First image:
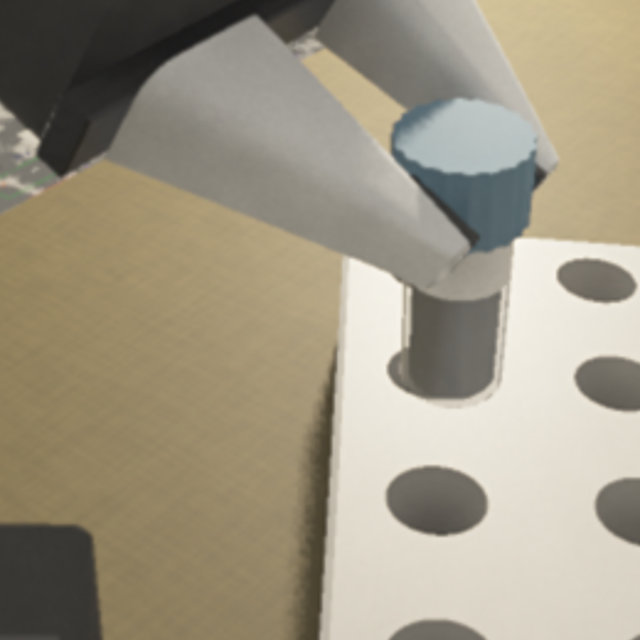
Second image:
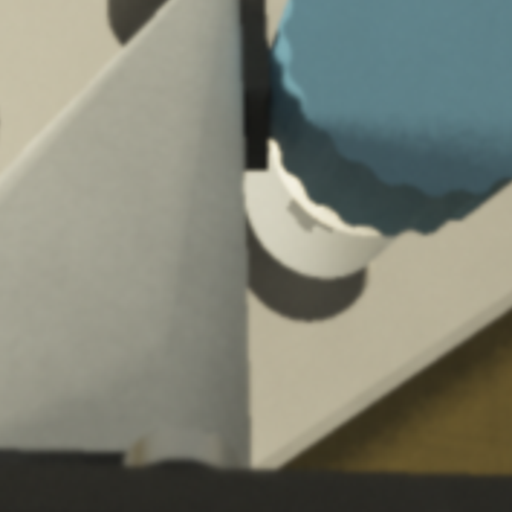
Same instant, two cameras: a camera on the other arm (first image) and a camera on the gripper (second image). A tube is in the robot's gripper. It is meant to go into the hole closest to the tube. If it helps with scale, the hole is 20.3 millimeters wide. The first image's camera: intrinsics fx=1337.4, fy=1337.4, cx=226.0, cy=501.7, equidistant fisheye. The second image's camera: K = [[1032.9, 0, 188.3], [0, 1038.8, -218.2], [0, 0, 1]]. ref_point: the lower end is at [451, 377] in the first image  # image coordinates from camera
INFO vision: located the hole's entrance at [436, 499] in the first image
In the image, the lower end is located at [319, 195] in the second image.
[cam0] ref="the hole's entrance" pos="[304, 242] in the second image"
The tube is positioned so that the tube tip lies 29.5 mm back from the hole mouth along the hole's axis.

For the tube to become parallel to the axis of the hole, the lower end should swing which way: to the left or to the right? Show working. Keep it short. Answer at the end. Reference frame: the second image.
Lower end at [319, 195]
50 mm back along its center line: [424, 47]
If it were straight, that would be at [368, 45]
The difference has a component of 56.9 px to the right
At about 12.59 px/mm, that's 56.9 / 12.59 = 4.5 mm
Its upper end leans asin(4.5 / 50) = 5° that way, so its lower end points to the left
Final answer: Right
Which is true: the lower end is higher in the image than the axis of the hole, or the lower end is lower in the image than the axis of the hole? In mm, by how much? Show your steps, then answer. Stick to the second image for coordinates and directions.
Lower end at [319, 195], hole at [304, 242]
Gap along the axis ≈ 29.5 mm
Pushed straight in, it lands at [303, 244]
Its miss has a component of 1.4 px toward the bottom of the picture
Scale that way ≈ 7.56 px/mm
Offset = 1.4 / 7.56 = 0.2 mm
Final answer: Lower, 0.2 mm
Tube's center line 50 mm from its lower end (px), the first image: [464, 137]
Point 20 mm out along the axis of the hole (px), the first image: [446, 419]
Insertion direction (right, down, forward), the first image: [0.01, 0.73, 0.68]
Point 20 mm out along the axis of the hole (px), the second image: [315, 211]
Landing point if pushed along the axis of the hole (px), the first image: [436, 498]
